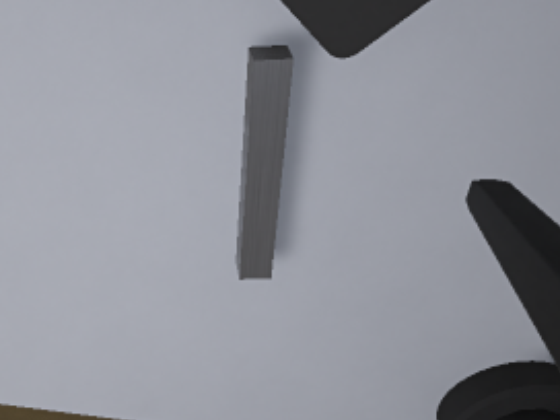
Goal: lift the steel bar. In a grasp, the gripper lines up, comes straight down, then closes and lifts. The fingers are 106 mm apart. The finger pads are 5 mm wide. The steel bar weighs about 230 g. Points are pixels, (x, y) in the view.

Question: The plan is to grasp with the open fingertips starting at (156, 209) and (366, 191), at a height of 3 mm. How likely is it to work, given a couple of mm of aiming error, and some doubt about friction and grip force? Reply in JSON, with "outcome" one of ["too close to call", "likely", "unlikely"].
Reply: {"outcome": "likely"}
